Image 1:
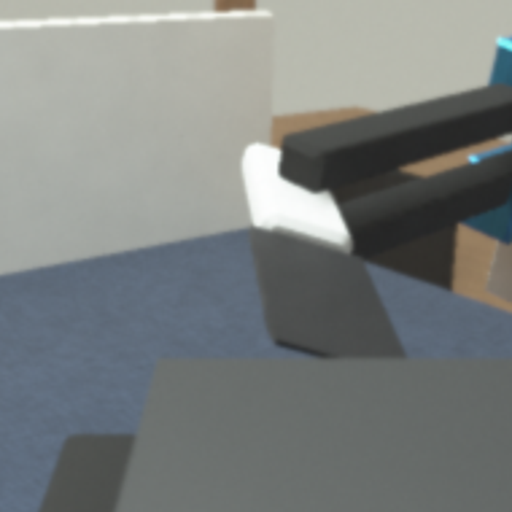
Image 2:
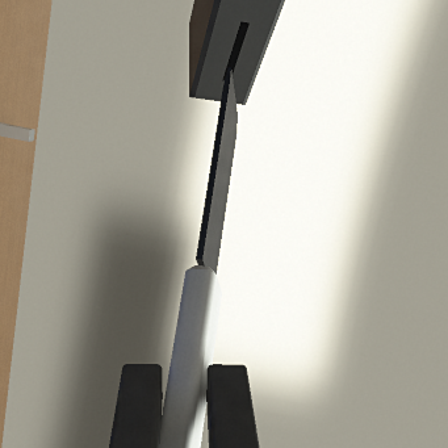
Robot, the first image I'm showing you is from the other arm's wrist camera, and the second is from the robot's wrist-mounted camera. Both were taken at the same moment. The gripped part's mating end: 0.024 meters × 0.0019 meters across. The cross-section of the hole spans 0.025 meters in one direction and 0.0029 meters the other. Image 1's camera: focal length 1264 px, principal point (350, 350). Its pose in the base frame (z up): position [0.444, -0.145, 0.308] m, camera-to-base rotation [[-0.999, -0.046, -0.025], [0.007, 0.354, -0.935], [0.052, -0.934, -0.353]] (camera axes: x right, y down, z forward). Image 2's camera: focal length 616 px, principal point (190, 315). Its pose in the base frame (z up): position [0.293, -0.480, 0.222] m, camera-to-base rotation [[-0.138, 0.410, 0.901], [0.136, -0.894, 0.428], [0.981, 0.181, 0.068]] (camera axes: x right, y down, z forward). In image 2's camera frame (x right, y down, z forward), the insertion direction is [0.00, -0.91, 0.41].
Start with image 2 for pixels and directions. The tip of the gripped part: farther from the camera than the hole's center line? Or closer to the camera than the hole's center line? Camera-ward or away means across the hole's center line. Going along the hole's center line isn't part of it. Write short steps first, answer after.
Image 2: tip at (233, 92), hole at (235, 53)
Image 1: tip at (343, 361), hole at (334, 416)
Let g be the gap along the axis, d the offset away from image 2's camera, and s the offset to the right in image 2
s ≈ -1.1 mm
In image 2 it looks 11.6 mm out along the axis: 0.68 g + 0.74 d = 11.6
In image 1 it looks 1.3 mm across the axis (right is positive): -0.97 d + 0.26 s = 1.3
Solving: g = 18.8 mm, d = -1.6 mm
Final answer: closer
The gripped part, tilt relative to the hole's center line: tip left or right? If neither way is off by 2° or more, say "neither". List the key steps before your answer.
Tip at (233, 92)
50 mm back along its center line: (212, 232)
If it were straight, that would be at (238, 225)
The difference has a component of 26.6 px left
At about 3.45 px/mm, that's 26.6 / 3.45 = 7.7 mm
Its back end leans asin(7.7 / 50) = 9° that way, so its tip points right
Final answer: right
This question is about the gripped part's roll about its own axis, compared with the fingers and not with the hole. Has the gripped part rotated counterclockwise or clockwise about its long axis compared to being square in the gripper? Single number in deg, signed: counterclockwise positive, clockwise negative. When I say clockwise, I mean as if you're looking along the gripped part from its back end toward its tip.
10
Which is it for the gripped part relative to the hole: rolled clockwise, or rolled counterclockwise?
counterclockwise
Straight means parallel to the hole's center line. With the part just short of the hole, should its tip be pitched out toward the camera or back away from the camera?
Back away from the camera
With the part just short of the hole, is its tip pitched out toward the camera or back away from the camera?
Out toward the camera
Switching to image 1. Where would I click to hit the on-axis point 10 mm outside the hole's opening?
(335, 381)
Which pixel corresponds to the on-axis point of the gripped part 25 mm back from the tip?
(326, 309)
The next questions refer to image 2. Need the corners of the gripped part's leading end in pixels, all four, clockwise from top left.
(228, 67), (231, 67), (237, 115), (235, 115)
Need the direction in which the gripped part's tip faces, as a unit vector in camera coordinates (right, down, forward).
[0.15, -0.94, 0.32]
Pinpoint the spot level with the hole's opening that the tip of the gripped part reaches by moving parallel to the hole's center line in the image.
(231, 49)
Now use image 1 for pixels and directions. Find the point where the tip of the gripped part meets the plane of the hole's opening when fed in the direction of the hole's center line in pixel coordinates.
(343, 425)
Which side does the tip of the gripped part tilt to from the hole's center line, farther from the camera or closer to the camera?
closer
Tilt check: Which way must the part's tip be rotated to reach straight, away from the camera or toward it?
The tip must be rotated 7° away from the camera.
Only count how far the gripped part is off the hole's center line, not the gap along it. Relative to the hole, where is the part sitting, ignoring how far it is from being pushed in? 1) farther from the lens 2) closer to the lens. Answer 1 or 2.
1
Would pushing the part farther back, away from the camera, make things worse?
Yes
